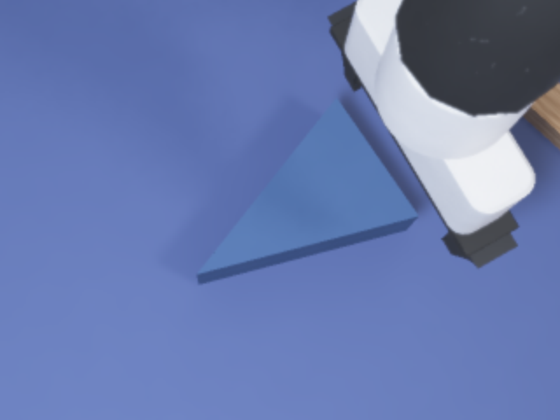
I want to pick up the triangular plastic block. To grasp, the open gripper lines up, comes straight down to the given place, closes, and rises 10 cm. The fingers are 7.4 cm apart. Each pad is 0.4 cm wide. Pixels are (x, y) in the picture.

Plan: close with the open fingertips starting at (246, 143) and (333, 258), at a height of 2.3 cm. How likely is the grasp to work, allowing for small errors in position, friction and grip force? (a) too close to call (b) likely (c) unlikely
b
